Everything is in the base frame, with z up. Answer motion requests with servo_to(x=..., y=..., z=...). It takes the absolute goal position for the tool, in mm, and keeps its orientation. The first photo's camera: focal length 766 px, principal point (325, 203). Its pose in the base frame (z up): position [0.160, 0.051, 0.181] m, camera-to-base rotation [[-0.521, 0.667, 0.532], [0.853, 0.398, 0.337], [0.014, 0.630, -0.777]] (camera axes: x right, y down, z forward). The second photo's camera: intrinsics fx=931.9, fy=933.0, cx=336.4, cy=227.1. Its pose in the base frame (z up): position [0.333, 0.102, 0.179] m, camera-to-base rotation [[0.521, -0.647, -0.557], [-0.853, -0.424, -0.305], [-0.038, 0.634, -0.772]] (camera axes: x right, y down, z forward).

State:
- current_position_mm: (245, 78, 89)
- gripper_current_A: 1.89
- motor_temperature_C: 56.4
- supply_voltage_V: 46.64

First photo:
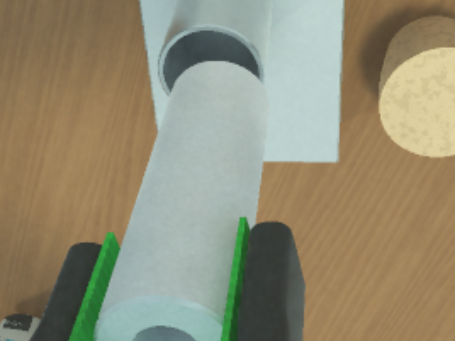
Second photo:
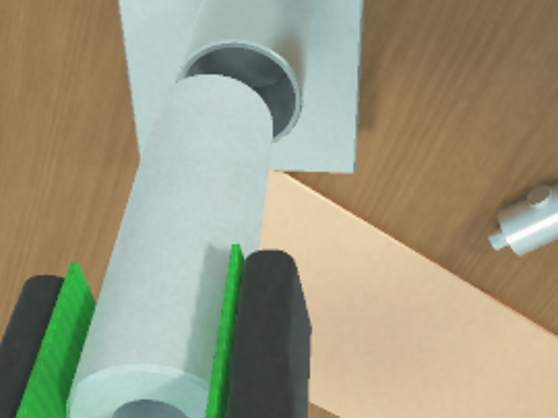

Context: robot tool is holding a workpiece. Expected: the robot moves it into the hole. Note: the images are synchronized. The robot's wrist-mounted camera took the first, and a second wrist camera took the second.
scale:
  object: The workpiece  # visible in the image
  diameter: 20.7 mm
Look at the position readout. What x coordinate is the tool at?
245

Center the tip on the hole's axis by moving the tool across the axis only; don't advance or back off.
servo_to(x=246, y=75, z=89)
